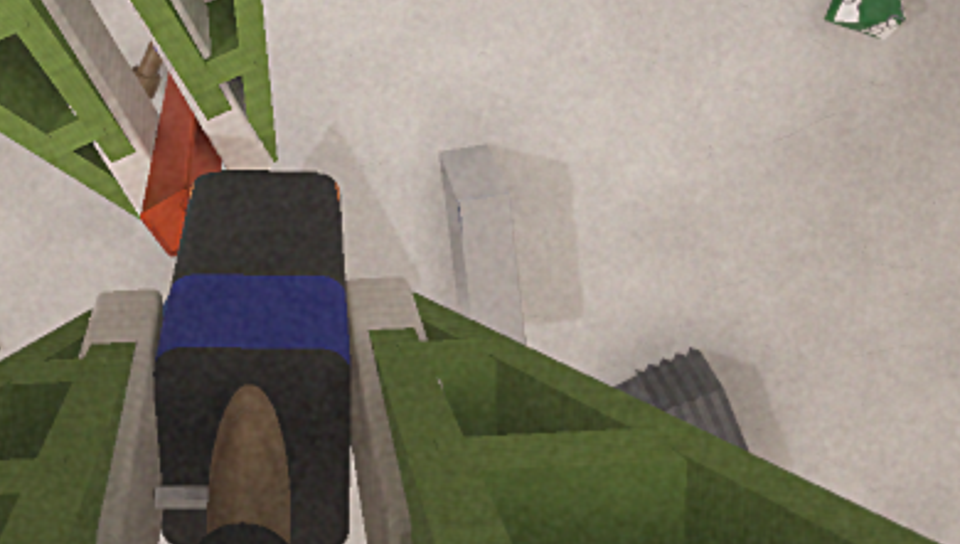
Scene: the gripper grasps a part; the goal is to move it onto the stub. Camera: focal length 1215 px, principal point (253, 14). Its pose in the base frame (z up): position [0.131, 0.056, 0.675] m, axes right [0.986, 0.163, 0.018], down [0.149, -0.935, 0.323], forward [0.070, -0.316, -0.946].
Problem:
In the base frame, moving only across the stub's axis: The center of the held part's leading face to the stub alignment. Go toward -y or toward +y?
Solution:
-y
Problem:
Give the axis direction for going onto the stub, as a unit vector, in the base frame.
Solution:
[0.03, 0.02, -1.00]
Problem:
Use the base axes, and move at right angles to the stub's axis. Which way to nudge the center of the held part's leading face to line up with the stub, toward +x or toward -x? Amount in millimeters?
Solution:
-x, 8.8 mm
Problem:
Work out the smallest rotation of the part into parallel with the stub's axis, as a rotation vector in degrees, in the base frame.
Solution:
[2, 2, 0]
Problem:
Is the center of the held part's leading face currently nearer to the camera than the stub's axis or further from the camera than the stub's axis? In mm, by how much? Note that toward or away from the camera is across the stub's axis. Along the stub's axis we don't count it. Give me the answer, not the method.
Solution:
Nearer, 5.6 mm
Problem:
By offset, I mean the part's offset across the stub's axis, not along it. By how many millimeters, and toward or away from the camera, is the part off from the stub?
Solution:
5.6 mm toward the camera.
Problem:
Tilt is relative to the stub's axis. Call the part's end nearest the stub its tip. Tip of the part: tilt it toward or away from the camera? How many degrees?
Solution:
Toward, 2°
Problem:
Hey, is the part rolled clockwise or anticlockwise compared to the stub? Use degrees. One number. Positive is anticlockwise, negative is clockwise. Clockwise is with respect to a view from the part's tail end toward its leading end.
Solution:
-33
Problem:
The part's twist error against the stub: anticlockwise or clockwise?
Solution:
The twist error is clockwise.
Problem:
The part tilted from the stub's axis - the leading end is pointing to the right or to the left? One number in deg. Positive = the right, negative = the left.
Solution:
2
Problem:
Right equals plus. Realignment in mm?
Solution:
-9.3 mm
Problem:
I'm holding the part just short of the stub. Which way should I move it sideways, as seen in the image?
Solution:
Left.
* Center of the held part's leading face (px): (268, 217)
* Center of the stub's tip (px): (177, 230)
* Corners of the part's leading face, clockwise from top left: (215, 168), (321, 169), (321, 264), (217, 263)
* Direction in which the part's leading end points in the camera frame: [0.04, -0.30, 0.95]
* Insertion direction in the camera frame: [0.01, -0.34, 0.94]
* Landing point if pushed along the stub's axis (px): (268, 189)
